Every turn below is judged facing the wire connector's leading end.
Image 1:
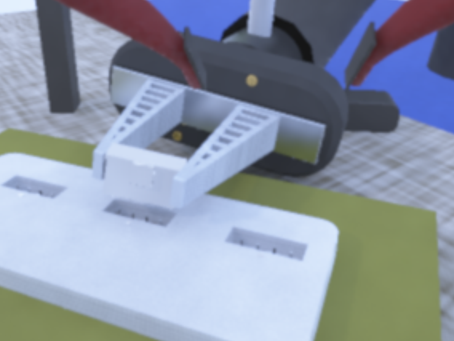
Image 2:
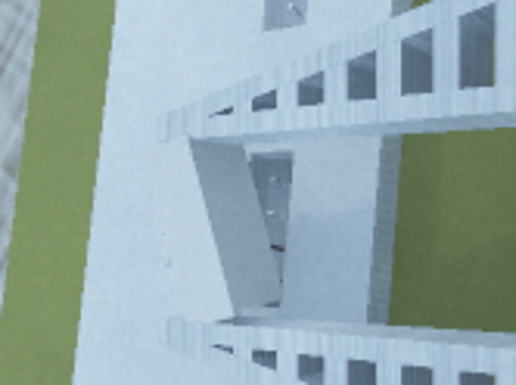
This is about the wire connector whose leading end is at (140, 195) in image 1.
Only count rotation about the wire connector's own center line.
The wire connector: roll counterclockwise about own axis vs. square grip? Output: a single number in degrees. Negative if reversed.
-15.4
